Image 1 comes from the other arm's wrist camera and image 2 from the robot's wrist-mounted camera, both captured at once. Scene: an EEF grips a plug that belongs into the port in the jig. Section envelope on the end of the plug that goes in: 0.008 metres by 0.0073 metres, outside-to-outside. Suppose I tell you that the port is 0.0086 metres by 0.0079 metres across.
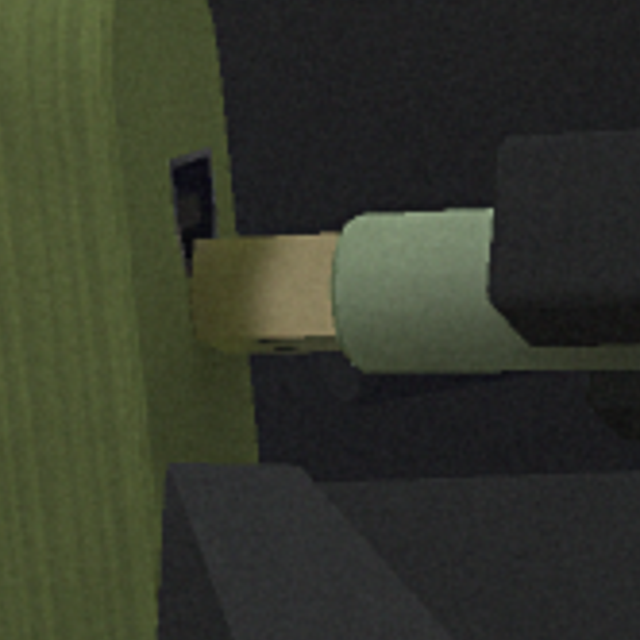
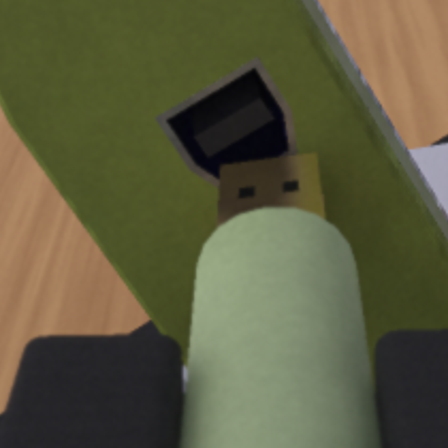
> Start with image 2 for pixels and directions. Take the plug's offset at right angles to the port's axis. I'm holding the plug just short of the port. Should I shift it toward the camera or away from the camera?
I should shift it toward the camera.
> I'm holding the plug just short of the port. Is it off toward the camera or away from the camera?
It's off away from the camera.
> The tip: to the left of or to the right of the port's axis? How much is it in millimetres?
2 mm right
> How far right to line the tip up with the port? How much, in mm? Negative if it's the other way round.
-2
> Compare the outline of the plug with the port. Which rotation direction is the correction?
Counterclockwise
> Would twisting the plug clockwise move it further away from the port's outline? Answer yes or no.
Yes
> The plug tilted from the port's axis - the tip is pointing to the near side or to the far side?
near side
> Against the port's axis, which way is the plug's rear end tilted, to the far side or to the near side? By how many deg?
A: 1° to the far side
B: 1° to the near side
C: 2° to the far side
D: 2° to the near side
C
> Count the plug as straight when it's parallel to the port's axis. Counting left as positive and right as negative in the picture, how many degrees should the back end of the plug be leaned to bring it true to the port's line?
-6°
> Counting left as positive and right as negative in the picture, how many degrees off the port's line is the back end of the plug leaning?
6°
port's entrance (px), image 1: (195, 212)
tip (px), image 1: (211, 298)
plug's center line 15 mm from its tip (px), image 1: (398, 293)
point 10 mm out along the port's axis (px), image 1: (323, 204)
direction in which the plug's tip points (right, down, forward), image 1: [-0.87, 0.04, 0.50]
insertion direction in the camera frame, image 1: [-0.91, 0.06, 0.40]
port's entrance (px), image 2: (234, 131)
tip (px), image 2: (274, 196)
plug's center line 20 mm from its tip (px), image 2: (277, 333)
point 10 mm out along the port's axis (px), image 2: (244, 179)
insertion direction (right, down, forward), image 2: [-0.08, -0.31, 0.95]
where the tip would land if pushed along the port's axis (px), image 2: (274, 193)
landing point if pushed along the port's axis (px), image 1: (204, 299)
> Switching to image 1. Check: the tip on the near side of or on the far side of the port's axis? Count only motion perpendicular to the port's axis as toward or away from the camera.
far side
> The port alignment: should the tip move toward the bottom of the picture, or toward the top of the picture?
up
